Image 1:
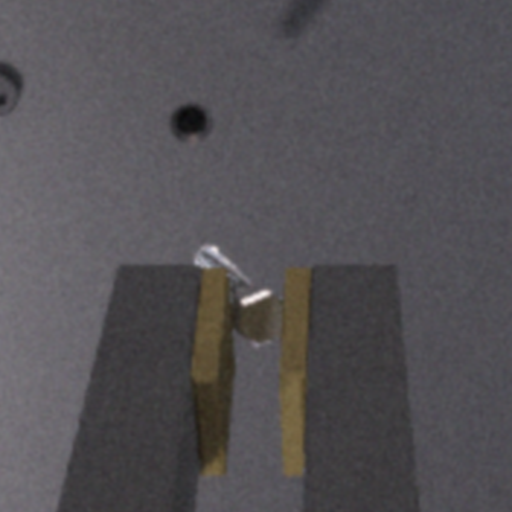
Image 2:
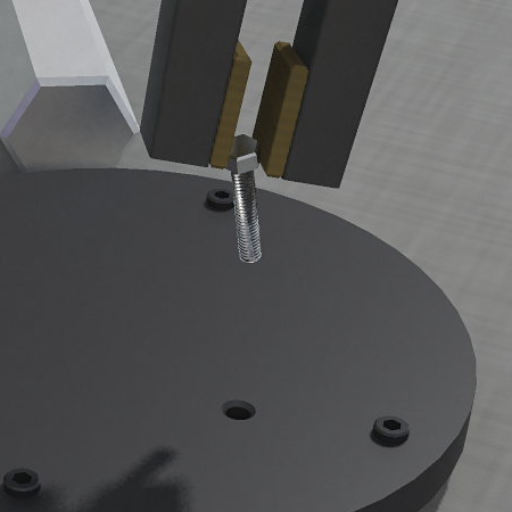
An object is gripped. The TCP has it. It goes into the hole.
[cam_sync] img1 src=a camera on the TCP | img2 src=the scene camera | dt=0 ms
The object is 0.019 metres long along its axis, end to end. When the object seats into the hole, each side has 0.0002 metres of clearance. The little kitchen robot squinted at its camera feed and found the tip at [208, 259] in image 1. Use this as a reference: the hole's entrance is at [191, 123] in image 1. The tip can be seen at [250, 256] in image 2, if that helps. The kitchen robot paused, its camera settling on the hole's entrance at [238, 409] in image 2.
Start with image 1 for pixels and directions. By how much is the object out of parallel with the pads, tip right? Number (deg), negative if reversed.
-20
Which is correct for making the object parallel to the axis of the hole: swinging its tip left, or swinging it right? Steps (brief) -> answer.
Tip at [208, 259]
10 mm back along its center line: [235, 289]
If it were straight, that would be at [217, 310]
The difference has a component of 21.8 px right
At about 10.7 px/mm, that's 21.8 / 10.7 = 2.0 mm
Its back end leans asin(2.0 / 10) = 12° that way, so its tip points left
Final answer: Right
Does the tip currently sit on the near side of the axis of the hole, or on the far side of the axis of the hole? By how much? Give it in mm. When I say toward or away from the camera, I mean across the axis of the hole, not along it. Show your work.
Image 1: tip at [208, 259], hole at [191, 123]
Image 2: tip at [250, 256], hole at [238, 409]
Let g be the gap along the axis, d the offset away from image 1's camera, and s the offset to the right in image 1
s ≈ -0.6 mm
In image 1 it looks 13.4 mm out along the axis: 0.42 g + 0.91 d = 13.4
In image 2 it looks 20.6 mm out along the axis: 0.82 g + 0.55 d - 0.16 s = 20.6
Solving: g = 21.9 mm, d = 4.6 mm
Final answer: Far side, 4.6 mm
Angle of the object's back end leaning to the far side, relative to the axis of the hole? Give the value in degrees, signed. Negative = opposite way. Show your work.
Tip at [208, 259]
10 mm back along its center line: [235, 289]
If it were straight, that would be at [217, 310]
The difference has a component of 16.4 px to the near side
At about 9.19 px/mm, that's 16.4 / 9.19 = 1.8 mm
Its back end leans asin(1.8 / 10) = 10° that way, so its tip points to the far side
Final answer: -10
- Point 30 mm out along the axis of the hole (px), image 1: [214, 256]
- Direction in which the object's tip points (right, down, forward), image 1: [-0.34, -0.33, 0.88]
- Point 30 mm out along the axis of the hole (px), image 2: [259, 221]
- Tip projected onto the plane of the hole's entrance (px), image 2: [235, 390]
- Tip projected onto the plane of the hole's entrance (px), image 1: [192, 163]
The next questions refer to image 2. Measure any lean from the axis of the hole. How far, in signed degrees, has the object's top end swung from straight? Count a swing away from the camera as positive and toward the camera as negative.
-13°
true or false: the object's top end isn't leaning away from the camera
true
